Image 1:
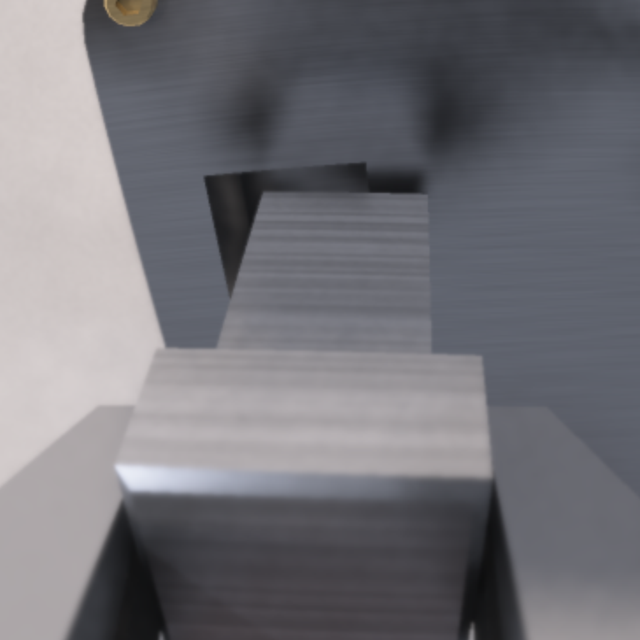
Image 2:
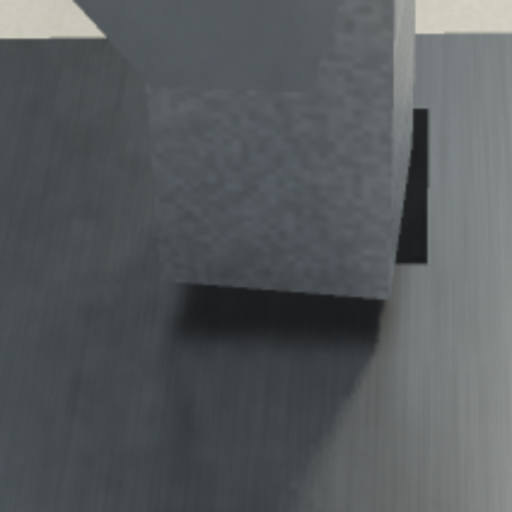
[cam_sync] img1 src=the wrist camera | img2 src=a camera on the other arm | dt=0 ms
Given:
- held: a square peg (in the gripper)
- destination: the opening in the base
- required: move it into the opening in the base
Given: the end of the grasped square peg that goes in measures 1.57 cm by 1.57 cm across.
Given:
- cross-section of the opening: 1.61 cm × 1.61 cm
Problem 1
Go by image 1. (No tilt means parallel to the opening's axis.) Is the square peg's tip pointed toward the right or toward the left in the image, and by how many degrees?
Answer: Toward the right, 1.6°
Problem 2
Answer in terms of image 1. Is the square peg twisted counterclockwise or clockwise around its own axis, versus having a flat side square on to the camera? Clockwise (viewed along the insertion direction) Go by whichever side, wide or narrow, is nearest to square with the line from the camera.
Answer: Counterclockwise
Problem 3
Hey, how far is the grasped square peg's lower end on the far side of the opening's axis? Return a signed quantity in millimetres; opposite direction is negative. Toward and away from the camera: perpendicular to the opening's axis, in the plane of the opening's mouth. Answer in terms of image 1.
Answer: 0.5
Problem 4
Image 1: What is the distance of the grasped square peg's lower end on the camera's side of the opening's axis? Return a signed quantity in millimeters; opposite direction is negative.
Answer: -0.5
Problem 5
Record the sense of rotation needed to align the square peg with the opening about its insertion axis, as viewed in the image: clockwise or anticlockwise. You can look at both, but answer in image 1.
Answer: anticlockwise
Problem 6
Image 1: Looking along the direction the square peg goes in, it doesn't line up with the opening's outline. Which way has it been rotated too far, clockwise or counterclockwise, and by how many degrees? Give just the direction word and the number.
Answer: clockwise 5.0
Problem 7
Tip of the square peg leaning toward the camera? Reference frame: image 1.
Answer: No
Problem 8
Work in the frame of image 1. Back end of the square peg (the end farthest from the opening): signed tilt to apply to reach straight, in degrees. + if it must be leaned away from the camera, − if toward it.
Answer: 2.1°
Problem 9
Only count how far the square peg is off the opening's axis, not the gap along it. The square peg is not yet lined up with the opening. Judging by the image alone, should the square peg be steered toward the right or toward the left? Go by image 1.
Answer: Toward the left
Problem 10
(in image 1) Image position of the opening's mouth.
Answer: [294, 237]
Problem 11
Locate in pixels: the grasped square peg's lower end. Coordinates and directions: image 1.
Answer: [346, 259]
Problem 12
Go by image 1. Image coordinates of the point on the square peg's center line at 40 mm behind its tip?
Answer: [310, 572]
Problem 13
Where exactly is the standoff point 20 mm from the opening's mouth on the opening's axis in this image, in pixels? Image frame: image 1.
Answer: [274, 363]
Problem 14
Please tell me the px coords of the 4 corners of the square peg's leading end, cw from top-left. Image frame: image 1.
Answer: [271, 194], [420, 197], [415, 319], [279, 316]
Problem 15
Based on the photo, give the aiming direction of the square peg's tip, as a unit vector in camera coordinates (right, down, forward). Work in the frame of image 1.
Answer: [0.02, -0.66, 0.75]
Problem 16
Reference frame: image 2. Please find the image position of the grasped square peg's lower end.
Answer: [291, 215]
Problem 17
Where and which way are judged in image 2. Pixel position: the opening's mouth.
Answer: [318, 184]
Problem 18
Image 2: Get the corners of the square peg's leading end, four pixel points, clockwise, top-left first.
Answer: [207, 139], [402, 154], [381, 298], [172, 281]
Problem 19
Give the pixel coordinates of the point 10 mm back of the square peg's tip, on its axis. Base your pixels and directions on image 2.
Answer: [288, 111]
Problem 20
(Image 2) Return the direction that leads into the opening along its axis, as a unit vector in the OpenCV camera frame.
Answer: [0.02, 0.77, 0.64]
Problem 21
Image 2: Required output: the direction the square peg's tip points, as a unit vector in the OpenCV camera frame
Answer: [-0.02, 0.78, 0.62]
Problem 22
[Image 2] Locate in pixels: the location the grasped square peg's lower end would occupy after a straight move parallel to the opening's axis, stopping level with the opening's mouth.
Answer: [293, 236]
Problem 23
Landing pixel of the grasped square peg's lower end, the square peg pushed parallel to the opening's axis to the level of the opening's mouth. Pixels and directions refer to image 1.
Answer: [347, 247]
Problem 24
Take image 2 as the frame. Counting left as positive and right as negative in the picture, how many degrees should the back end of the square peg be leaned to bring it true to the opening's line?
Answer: 2.5°
